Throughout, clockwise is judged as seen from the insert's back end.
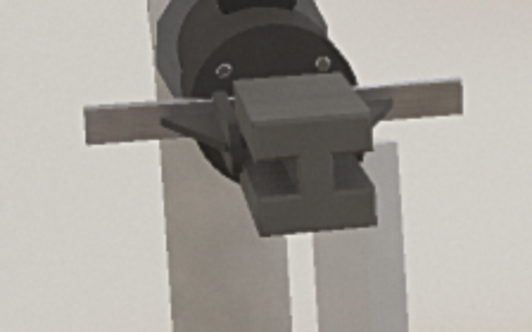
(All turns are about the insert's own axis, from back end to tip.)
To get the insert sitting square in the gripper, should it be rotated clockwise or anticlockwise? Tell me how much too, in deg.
0°
